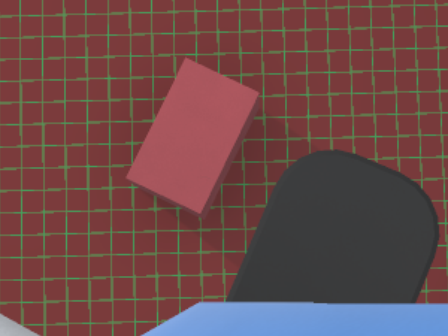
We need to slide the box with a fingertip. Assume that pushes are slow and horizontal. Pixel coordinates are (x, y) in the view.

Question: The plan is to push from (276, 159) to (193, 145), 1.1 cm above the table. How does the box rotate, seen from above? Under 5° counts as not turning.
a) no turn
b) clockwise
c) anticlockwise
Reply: a
